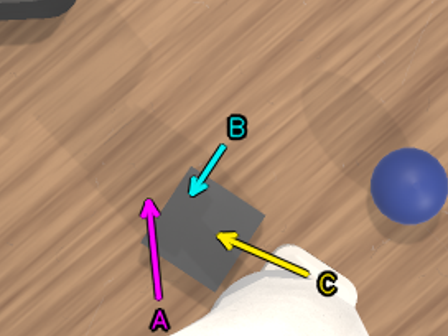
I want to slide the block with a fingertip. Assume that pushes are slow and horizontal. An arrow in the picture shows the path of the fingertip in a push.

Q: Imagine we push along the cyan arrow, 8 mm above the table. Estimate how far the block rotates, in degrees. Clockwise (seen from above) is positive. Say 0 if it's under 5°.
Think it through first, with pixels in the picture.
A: The push goes from (222, 146) to (192, 193).
In the picture, it goes mostly down.
The center of mass is at (203, 228).
The push's line passes left of the center of mass.
Pushing down, left of the center of mass, turns it counterclockwise.
Answer: -18
